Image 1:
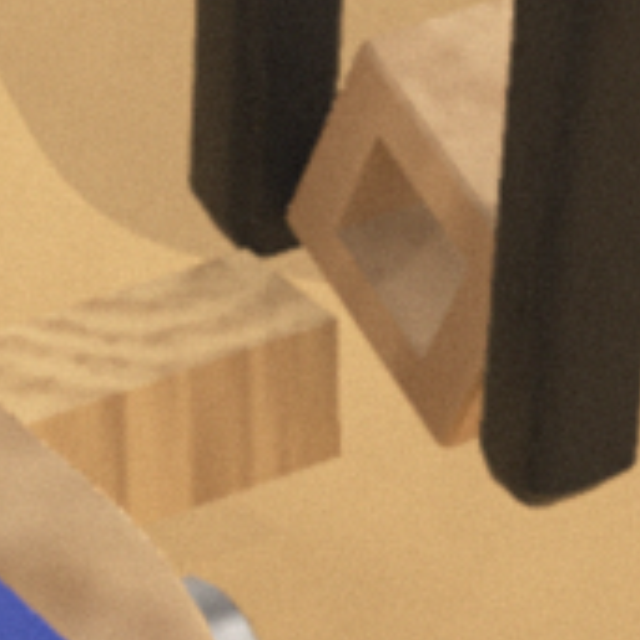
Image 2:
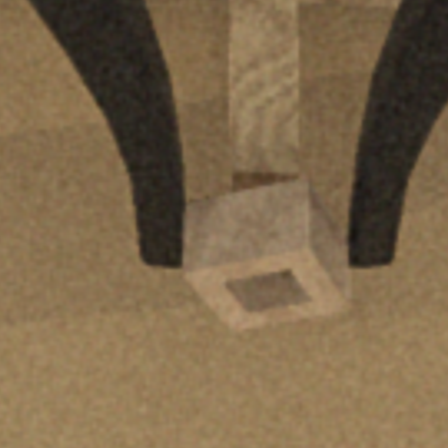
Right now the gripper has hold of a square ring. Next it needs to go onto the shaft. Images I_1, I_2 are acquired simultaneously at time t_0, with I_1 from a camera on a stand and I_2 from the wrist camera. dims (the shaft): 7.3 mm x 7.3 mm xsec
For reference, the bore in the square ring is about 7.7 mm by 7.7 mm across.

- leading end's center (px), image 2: [267, 221]
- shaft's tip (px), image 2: [263, 190]
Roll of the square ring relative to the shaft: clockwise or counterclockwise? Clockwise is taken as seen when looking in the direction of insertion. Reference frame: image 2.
counterclockwise
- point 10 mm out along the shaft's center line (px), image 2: [263, 269]
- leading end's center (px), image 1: [400, 247]
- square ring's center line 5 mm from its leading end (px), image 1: [490, 217]
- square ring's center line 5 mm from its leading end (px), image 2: [268, 262]
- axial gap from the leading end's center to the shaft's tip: 6.0 mm
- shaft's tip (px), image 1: [292, 352]
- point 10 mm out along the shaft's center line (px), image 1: [473, 290]
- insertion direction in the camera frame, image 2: [0.00, -0.95, 0.30]
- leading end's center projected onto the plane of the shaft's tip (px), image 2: [267, 173]
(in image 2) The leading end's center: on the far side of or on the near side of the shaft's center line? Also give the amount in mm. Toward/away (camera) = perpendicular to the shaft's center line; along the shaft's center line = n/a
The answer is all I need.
near side, 3.5 mm
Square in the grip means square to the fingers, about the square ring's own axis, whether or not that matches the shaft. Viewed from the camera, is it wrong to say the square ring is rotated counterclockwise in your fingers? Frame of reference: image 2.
No
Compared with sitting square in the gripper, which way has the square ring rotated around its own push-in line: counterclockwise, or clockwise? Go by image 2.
It has rotated counterclockwise, by 22 degrees.
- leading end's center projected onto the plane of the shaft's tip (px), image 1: [290, 284]
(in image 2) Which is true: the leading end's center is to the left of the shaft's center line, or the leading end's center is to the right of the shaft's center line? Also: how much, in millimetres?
right, 0.5 mm
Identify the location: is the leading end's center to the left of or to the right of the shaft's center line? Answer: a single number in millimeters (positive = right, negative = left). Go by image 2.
+0.5
